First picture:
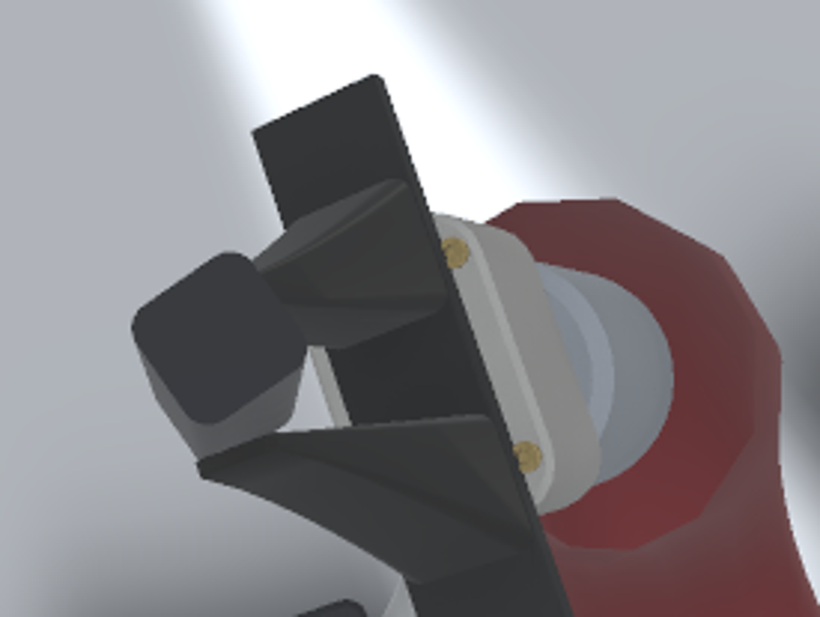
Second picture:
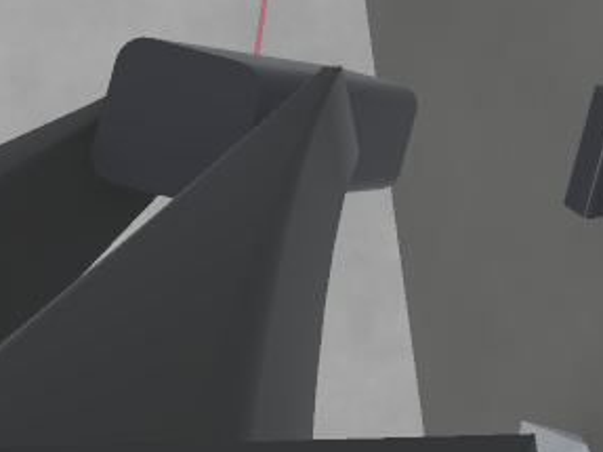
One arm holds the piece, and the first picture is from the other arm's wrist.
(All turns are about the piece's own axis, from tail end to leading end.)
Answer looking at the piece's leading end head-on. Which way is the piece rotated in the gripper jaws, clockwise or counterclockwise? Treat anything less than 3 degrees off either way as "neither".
counterclockwise
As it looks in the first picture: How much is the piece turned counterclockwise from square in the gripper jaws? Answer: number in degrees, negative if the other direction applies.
17
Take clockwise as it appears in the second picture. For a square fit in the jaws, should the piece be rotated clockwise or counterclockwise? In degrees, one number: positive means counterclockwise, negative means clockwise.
17
